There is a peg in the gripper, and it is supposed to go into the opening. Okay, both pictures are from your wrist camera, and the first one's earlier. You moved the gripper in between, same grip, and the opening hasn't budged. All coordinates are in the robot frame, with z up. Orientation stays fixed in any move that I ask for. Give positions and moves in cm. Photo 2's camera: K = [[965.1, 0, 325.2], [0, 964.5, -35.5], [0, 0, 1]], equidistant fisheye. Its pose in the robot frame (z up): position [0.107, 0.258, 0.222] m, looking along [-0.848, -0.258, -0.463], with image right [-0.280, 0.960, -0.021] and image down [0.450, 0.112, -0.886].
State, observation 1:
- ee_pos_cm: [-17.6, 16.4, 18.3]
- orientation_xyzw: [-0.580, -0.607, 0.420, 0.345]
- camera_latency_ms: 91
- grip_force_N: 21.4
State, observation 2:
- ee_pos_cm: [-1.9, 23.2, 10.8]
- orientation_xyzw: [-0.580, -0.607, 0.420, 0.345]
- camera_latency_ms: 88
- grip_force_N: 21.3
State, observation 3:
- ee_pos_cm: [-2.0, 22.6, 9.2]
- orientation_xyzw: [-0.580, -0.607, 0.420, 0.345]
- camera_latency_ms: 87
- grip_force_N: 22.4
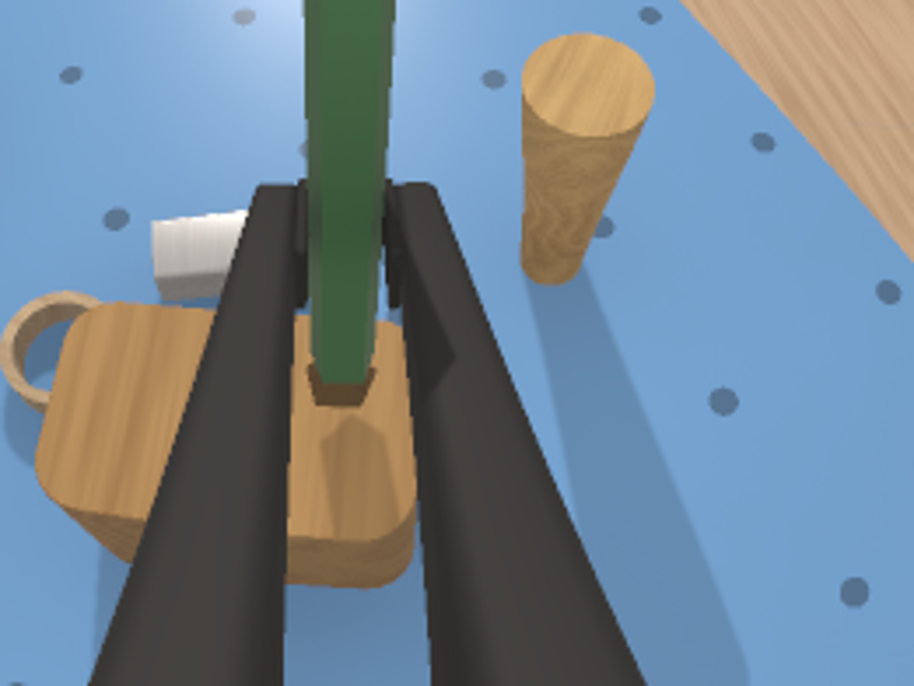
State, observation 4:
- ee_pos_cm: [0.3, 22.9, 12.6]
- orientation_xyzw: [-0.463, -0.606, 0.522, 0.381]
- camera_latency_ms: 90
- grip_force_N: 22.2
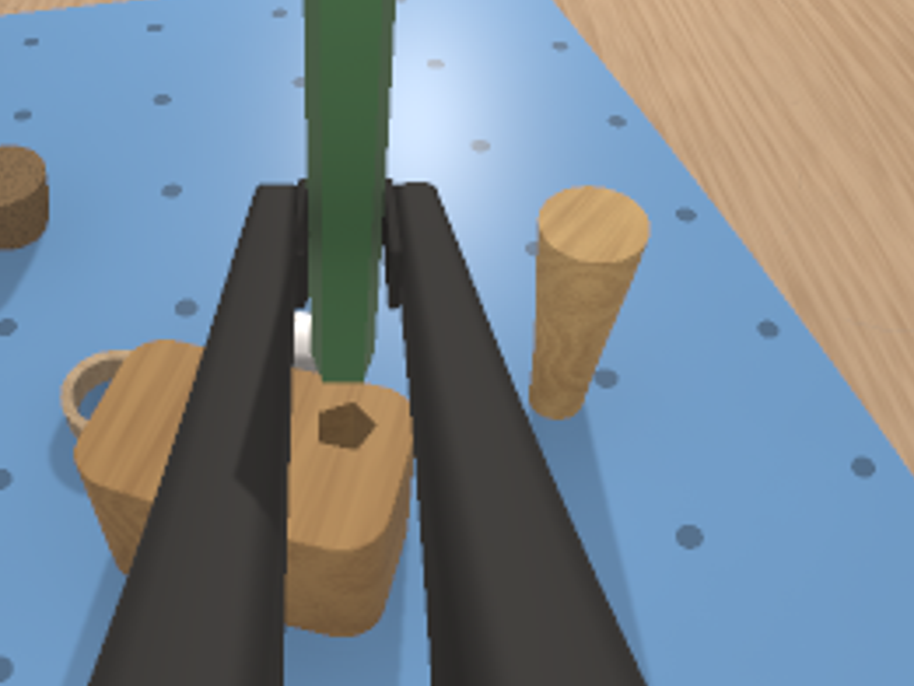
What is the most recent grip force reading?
22.2 N
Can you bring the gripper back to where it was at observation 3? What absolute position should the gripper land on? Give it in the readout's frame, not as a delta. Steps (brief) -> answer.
Now at [0.3, 22.9, 12.6]
Move by [-2.3, -0.3, -3.4]
x: 0.3 - 2.3 = -2.0
y: 22.9 - 0.3 = 22.6
z: 12.6 - 3.4 = 9.2
Answer: [-2.0, 22.6, 9.2]
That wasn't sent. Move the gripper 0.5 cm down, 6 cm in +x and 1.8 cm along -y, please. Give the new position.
[6.3, 21.1, 12.1]
